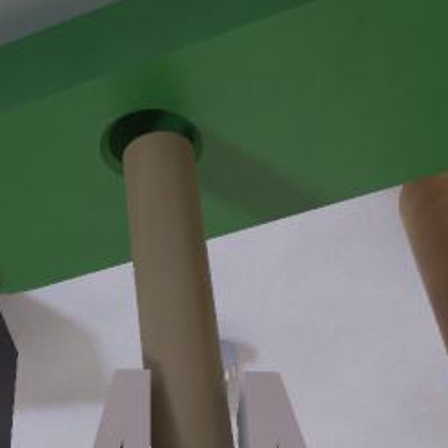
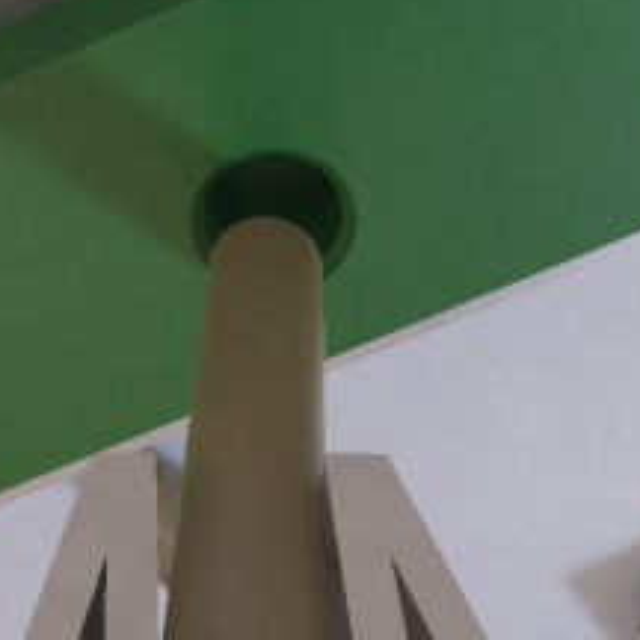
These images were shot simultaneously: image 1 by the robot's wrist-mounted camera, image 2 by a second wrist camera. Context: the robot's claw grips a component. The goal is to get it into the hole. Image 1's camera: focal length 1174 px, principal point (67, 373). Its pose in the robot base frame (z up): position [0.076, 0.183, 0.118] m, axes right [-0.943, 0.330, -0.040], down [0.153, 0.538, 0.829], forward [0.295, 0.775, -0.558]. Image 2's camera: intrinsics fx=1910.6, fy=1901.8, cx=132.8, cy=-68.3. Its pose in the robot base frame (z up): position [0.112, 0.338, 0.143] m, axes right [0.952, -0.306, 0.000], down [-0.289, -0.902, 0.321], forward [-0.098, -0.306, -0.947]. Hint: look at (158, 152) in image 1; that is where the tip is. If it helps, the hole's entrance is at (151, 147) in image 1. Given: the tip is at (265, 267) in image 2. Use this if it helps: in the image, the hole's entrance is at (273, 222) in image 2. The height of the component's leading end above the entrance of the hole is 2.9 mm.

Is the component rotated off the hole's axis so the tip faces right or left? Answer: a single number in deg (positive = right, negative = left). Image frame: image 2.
4
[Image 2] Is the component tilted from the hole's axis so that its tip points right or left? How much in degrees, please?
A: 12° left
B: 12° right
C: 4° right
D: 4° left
C
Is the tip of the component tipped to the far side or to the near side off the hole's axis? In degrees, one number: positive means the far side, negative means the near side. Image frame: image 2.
5
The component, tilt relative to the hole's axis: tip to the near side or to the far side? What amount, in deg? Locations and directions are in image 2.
5° to the far side
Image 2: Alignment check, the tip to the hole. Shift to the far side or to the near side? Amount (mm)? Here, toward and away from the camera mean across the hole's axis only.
1.9 mm to the near side
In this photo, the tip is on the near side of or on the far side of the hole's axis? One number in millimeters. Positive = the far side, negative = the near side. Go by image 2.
1.9
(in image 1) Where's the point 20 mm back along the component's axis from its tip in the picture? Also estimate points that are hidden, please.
(175, 303)
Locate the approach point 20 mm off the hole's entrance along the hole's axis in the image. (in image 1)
(151, 285)
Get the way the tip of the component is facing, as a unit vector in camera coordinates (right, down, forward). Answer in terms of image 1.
[-0.05, -0.87, 0.50]
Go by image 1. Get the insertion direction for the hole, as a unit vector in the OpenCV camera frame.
[0.04, -0.83, 0.56]
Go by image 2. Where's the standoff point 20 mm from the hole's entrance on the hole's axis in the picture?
(296, 376)
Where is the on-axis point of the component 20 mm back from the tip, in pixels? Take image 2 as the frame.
(257, 408)
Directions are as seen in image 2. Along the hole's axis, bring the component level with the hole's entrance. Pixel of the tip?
(262, 247)
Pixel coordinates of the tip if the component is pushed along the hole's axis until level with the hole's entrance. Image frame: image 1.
(158, 134)
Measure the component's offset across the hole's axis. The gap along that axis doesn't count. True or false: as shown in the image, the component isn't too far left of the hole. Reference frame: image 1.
True
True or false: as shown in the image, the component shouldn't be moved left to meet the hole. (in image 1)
False
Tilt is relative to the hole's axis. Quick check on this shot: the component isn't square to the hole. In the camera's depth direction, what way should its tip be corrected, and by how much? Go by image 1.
Away from the camera, 4°
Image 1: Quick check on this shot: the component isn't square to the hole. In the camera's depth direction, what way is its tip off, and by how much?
Toward the camera, 4°
